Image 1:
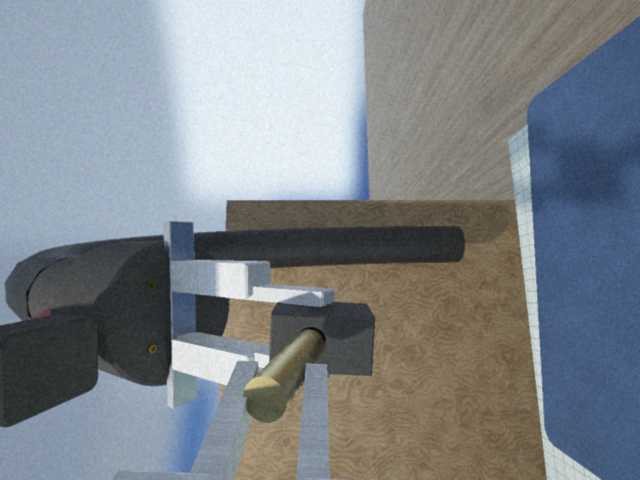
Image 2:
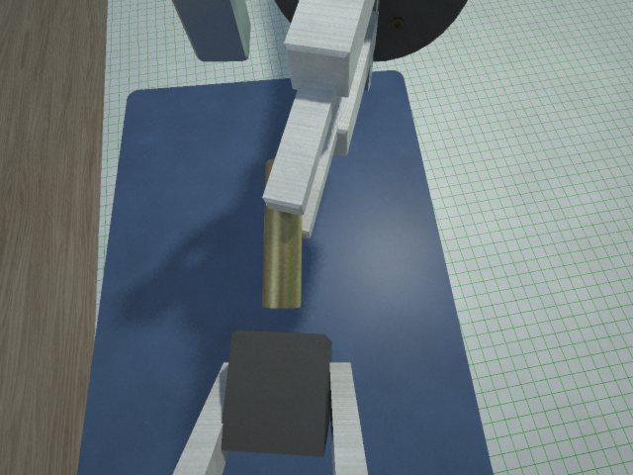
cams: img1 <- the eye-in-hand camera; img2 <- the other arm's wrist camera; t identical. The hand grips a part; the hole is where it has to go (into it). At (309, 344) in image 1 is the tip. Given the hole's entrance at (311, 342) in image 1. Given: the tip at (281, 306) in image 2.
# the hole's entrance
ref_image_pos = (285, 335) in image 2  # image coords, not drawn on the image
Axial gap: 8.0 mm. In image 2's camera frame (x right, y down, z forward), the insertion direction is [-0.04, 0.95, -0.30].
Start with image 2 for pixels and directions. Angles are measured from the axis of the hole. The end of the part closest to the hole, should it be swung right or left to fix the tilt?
It should be swung left.
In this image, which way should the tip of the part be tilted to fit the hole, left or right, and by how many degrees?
Left, 2.9 degrees
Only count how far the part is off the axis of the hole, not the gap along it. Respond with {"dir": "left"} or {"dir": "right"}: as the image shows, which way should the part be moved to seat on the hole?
{"dir": "right"}
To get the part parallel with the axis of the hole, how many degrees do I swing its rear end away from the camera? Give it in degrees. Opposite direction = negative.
12.7
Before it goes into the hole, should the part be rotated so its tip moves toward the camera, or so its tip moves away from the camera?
It should be rotated so its tip moves toward the camera.
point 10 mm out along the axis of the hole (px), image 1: (310, 351)
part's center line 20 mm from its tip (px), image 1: (292, 365)
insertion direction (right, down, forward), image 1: [0.00, -0.05, 1.00]
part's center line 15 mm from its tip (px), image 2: (282, 254)
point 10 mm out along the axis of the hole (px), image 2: (288, 299)
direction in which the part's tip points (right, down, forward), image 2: [-0.01, 1.00, -0.08]
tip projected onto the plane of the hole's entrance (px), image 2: (279, 334)
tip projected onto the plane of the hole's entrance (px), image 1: (309, 337)
